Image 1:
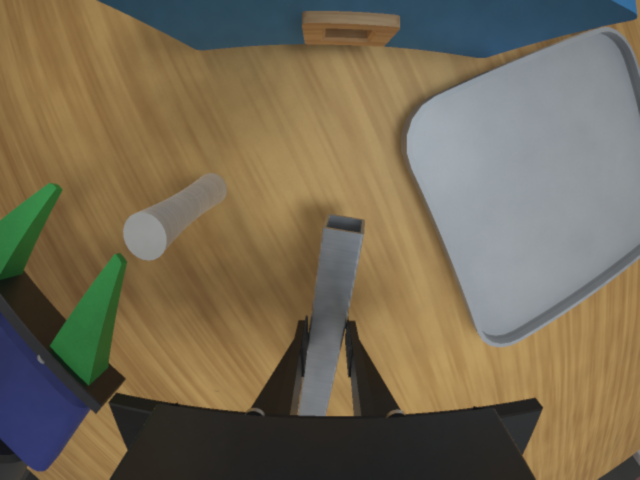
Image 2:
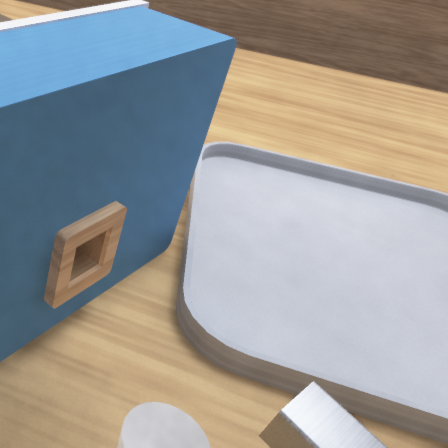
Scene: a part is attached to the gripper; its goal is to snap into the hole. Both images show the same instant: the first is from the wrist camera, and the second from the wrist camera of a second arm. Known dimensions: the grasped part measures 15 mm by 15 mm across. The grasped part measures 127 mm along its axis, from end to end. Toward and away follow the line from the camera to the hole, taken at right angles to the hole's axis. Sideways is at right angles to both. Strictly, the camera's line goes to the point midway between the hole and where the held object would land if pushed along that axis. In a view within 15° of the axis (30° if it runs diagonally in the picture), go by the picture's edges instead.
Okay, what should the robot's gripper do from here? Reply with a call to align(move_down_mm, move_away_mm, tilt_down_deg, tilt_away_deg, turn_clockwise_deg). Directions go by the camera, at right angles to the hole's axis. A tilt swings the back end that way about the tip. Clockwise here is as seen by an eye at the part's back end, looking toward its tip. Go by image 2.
align(-1.3, -1.4, -9, 0, 8)
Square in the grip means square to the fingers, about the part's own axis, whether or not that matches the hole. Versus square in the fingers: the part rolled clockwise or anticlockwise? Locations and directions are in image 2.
Anticlockwise
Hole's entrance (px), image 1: [347, 35]
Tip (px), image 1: [344, 223]
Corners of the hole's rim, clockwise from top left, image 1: [325, 29], [373, 31], [367, 41], [324, 40]
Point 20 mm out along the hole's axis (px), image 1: [347, 90]
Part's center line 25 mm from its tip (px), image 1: [335, 280]
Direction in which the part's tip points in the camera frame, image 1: [0.12, -0.89, -0.43]
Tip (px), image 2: [286, 408]
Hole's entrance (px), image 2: [90, 257]
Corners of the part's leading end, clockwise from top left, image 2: [279, 411], [315, 379], [291, 405], [257, 436]
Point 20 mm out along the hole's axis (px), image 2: [138, 293]
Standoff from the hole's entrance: 68.1 mm
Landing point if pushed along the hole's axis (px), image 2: [89, 262]
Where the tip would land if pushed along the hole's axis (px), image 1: [347, 37]
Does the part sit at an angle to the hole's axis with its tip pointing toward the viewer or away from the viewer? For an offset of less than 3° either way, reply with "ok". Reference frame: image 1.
Toward
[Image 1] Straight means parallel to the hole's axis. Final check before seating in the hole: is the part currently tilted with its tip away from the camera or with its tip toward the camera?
It is tilted with its tip 5.7° toward the camera.
